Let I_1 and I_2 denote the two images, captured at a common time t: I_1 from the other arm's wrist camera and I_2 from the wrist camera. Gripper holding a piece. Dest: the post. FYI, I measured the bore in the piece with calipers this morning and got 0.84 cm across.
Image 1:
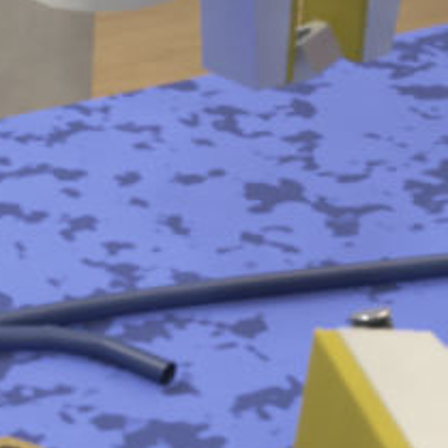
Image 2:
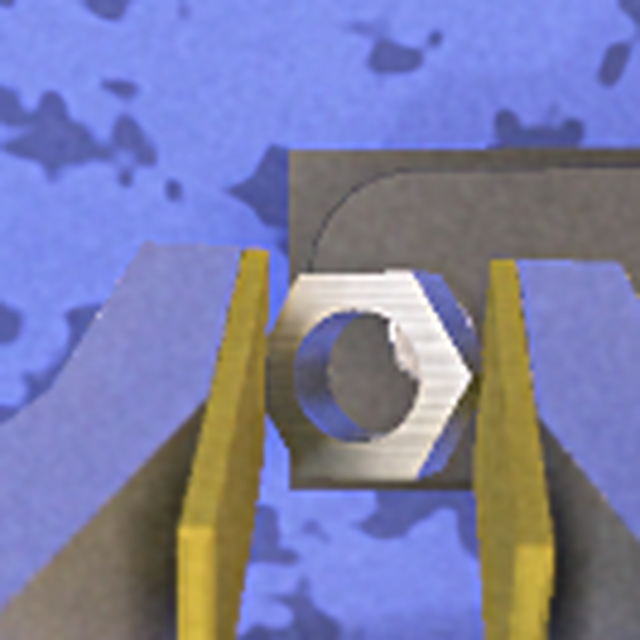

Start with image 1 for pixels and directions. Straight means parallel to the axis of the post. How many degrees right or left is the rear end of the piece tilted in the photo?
13.6° left.
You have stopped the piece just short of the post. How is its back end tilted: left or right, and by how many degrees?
Left, 13.6°
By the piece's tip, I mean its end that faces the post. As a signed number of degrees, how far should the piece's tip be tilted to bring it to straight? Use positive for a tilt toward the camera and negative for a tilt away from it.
+10.9°
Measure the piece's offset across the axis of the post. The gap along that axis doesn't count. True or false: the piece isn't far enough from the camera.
True
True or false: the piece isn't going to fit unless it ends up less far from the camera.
False
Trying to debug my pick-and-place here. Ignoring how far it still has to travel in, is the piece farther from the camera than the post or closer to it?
Closer
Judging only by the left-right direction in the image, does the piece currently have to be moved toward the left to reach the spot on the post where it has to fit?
No
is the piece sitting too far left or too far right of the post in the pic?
too far left
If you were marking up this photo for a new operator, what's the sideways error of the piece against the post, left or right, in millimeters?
Left, 3.6 mm
